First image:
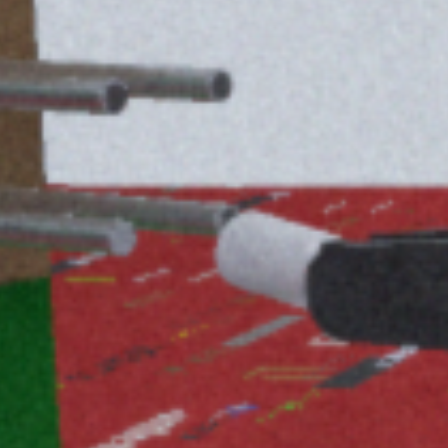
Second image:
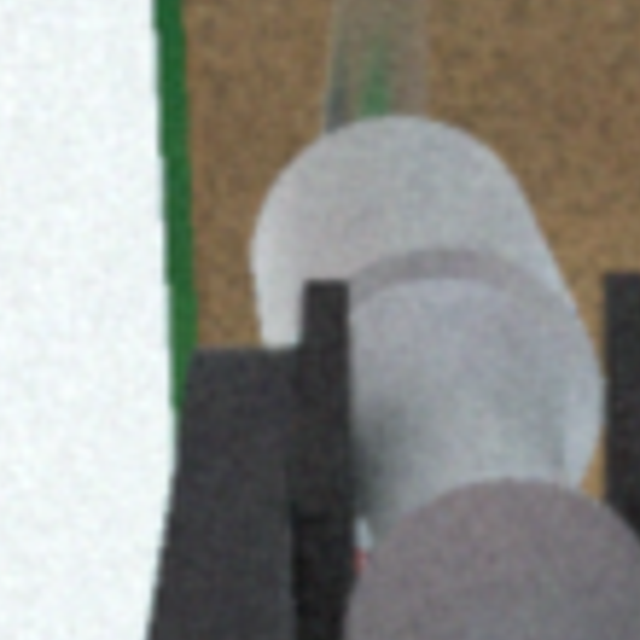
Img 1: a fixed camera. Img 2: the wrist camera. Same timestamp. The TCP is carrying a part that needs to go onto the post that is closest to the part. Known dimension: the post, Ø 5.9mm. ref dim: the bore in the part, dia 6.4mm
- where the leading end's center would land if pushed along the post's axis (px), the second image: [394, 211]
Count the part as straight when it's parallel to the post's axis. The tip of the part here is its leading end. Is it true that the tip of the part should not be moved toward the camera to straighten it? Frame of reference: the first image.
No
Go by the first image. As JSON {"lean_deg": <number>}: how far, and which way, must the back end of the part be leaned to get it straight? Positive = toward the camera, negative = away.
{"lean_deg": -4}
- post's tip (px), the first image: [229, 221]
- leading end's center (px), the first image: [245, 248]
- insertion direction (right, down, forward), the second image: [-0.03, -0.26, 0.97]
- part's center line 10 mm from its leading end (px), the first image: [283, 260]
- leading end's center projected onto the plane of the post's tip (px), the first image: [224, 246]
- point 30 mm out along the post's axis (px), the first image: [357, 232]
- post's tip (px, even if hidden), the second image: [368, 294]
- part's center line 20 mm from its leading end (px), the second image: [433, 384]
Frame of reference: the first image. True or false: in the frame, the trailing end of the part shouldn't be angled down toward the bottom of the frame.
True
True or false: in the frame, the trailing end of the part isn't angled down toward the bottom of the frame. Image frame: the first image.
False
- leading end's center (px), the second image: [394, 252]
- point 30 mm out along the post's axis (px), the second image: [357, 601]
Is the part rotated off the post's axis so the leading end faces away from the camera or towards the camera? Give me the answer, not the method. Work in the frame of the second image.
away
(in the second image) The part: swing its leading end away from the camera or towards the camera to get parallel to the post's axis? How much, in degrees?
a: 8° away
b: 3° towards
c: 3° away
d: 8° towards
d
